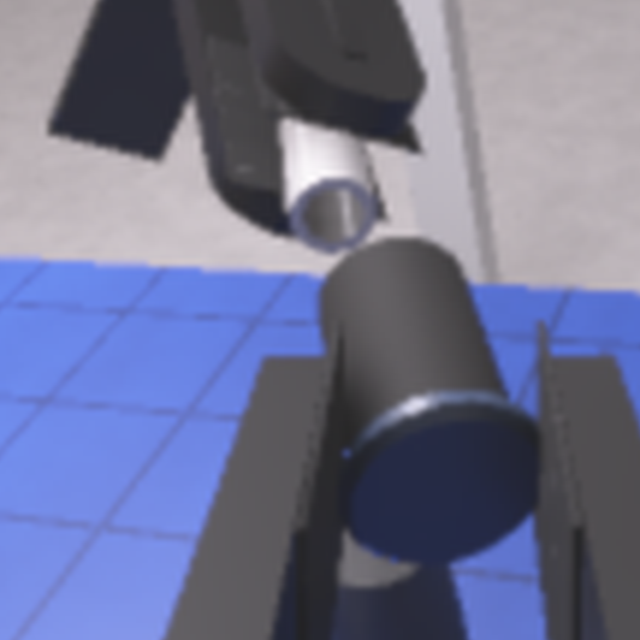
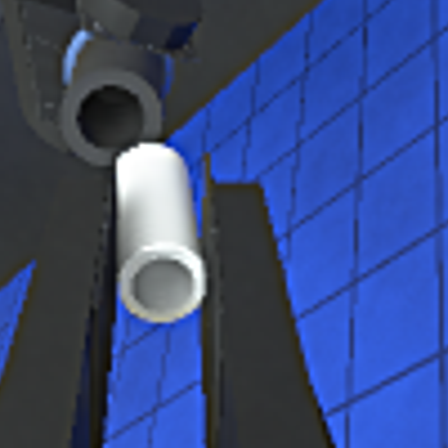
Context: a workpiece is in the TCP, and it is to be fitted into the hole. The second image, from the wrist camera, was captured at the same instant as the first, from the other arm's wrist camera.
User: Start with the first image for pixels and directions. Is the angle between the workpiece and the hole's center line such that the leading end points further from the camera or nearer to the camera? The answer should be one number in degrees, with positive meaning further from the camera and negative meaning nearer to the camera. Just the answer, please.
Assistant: -8

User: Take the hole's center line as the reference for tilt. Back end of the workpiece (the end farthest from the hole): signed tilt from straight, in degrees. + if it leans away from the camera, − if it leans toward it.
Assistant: 8°

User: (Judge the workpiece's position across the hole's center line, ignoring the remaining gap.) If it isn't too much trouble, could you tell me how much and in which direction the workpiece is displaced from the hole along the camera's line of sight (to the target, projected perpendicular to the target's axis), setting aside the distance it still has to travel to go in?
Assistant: 4.7 mm away from the camera

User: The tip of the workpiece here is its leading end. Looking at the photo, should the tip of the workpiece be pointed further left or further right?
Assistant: It should be pointed further right.

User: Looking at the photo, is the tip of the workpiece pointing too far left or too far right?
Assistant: It's pointing too far left.

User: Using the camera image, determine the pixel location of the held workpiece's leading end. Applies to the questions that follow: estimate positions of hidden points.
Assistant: (333, 215)

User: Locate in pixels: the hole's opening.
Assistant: (392, 299)

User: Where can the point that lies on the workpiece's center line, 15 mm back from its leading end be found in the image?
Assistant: (324, 151)

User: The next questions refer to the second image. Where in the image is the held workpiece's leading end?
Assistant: (150, 179)

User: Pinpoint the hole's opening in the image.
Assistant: (111, 118)

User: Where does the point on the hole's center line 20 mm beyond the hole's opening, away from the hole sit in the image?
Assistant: (102, 175)

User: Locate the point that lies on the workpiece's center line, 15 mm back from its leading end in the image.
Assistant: (159, 250)

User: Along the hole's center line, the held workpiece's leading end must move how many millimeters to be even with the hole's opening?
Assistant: 21.0 mm

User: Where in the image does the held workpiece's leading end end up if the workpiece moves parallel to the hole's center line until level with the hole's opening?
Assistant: (153, 119)

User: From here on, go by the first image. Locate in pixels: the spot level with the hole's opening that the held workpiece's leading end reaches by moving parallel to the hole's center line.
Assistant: (367, 347)

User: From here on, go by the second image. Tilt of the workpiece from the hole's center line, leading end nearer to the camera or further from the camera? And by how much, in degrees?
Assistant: Nearer, 6°

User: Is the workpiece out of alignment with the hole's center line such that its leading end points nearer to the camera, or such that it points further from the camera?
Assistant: Nearer
